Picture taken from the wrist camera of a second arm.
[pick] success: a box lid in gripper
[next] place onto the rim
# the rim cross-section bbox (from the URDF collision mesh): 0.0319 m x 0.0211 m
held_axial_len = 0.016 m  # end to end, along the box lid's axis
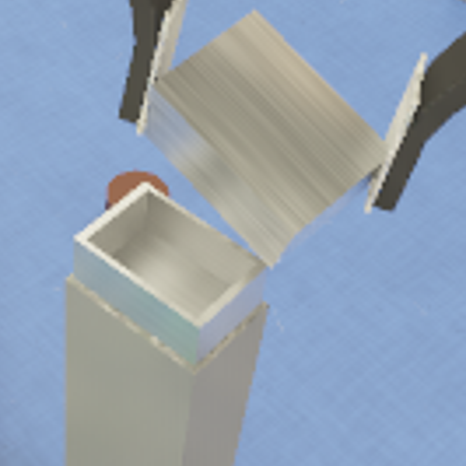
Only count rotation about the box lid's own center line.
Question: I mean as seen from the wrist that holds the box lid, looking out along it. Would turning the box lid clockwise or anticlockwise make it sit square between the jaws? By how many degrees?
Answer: Anticlockwise, 28°
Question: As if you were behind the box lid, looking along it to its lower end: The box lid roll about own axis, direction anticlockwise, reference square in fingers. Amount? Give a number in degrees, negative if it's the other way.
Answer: -28
